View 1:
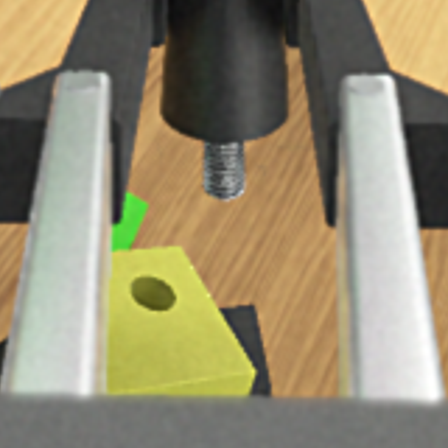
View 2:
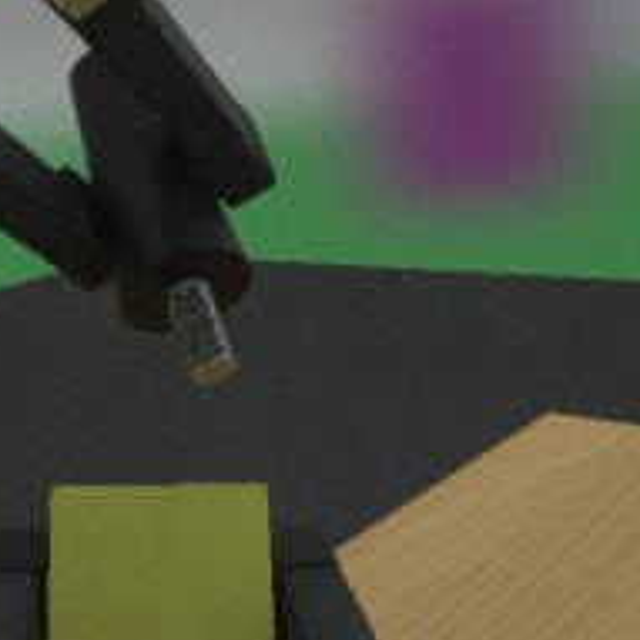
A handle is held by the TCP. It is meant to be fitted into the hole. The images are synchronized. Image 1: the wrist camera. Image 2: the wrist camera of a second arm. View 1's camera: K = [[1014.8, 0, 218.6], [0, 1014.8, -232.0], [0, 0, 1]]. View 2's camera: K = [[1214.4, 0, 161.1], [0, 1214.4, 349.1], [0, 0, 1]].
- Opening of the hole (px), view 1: (152, 293)
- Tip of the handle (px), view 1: (223, 188)
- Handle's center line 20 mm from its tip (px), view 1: (224, 89)
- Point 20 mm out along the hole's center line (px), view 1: (183, 202)
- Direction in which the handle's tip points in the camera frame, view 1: [-0.01, 0.98, 0.19]
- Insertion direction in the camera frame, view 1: [-0.29, 0.94, 0.17]
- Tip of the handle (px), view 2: (214, 372)
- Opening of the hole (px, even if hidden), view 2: (180, 523)
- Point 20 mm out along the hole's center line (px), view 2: (178, 405)
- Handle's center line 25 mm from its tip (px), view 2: (172, 253)
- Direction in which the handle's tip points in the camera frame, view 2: [0.27, 0.82, -0.50]
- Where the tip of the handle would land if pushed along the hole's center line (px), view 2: (219, 518)
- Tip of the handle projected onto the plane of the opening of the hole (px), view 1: (185, 300)
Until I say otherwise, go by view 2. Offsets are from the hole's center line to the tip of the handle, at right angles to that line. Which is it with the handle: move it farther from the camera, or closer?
Move it farther from the camera, 2 mm.
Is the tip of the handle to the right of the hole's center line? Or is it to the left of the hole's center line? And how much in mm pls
6 mm right
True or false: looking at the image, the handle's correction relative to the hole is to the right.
False
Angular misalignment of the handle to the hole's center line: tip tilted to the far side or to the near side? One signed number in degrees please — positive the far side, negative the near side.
-7
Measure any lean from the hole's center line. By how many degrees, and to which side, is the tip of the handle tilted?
15° to the right
